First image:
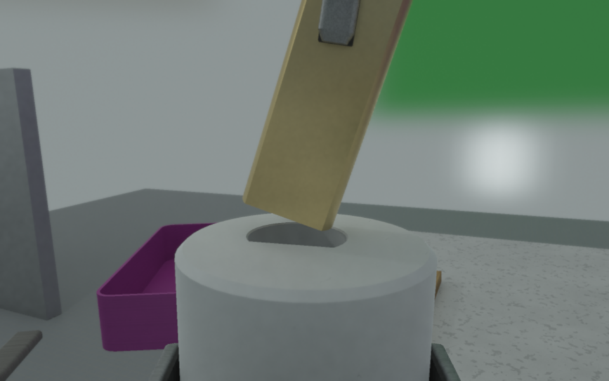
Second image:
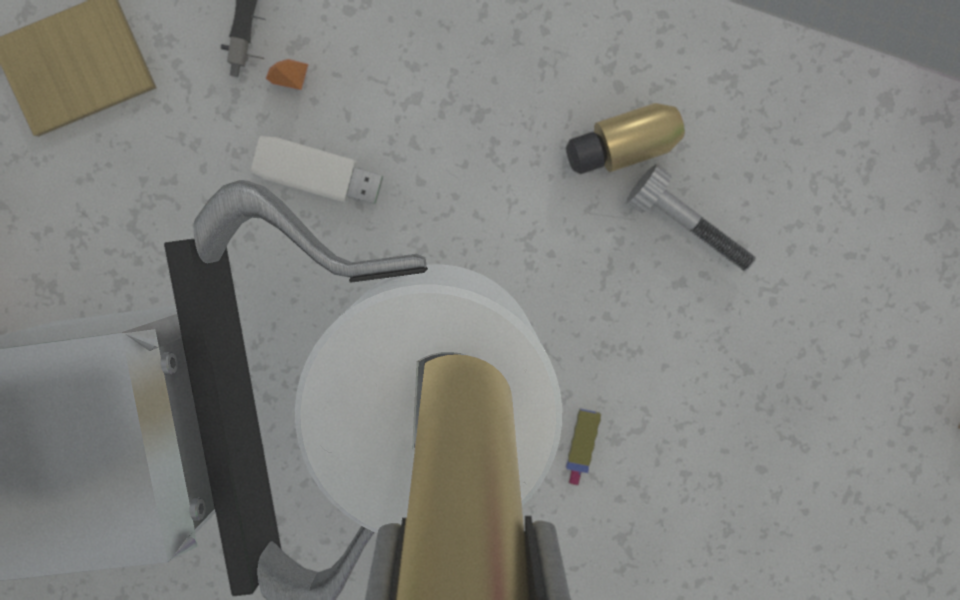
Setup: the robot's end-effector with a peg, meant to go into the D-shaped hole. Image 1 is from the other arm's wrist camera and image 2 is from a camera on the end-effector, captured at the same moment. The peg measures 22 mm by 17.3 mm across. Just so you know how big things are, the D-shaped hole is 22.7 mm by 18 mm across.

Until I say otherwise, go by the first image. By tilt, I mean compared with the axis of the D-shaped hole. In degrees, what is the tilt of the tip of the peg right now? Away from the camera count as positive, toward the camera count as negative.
+4°
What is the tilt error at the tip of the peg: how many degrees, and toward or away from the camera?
4° away from the camera
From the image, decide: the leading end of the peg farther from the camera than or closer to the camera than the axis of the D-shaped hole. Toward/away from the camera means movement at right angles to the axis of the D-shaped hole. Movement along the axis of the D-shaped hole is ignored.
farther
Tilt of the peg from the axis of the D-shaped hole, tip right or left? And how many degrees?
left, 17°
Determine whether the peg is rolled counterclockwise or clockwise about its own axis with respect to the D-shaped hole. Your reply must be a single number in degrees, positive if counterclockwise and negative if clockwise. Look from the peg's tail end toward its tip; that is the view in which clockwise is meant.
3
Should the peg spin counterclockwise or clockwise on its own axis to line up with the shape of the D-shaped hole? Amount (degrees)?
clockwise, 3°
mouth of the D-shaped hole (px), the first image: [297, 235]
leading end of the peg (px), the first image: [288, 210]
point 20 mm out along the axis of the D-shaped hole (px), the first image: [298, 148]
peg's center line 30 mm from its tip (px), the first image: [329, 84]
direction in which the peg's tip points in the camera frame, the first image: [-0.31, 0.92, 0.24]
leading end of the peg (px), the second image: [457, 402]
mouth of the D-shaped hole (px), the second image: [448, 407]
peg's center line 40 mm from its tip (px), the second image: [452, 551]
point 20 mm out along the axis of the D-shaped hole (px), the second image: [445, 438]
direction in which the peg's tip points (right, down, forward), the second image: [-0.01, -0.43, 0.90]
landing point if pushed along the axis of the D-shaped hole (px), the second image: [457, 395]
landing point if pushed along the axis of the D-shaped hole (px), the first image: [287, 232]
